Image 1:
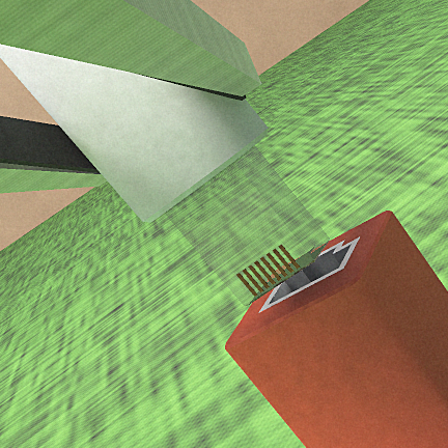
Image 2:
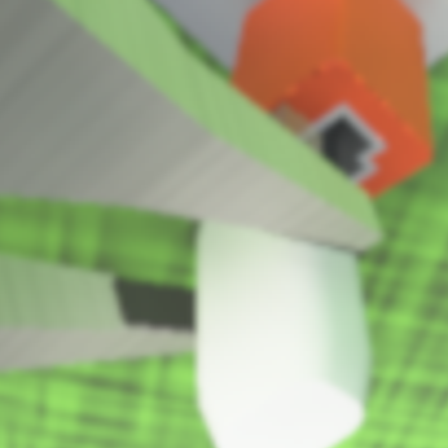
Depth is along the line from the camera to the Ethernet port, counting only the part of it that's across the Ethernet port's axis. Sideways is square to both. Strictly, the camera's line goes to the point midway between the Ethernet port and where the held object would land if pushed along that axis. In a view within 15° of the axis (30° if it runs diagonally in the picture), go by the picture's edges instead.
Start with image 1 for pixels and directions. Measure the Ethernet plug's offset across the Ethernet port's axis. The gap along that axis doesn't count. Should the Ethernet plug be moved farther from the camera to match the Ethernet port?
Yes

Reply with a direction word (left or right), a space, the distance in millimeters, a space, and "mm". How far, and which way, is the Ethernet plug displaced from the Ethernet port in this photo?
left 2.1 mm

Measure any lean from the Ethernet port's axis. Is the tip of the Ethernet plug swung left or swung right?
It's swung right.

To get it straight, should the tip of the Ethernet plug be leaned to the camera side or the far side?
Lean it 5.0° to the far side.
